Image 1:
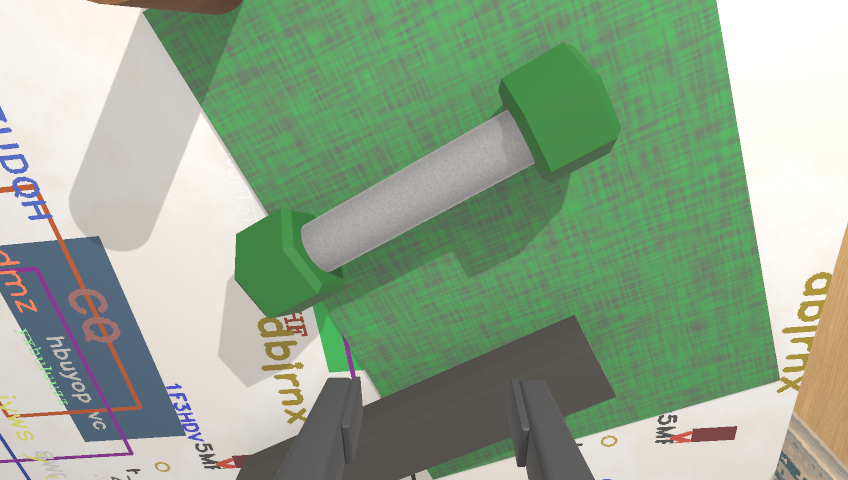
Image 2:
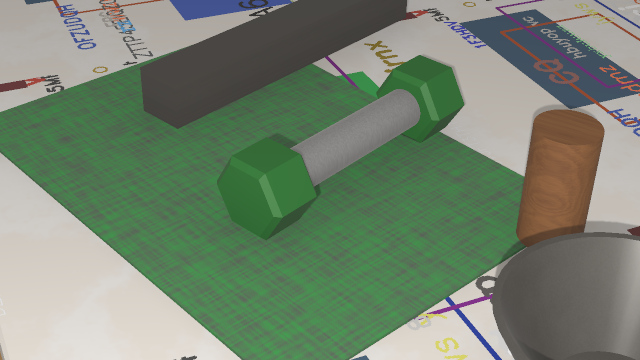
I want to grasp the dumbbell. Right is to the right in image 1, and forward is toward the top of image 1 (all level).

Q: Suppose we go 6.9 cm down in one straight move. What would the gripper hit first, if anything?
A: Nothing
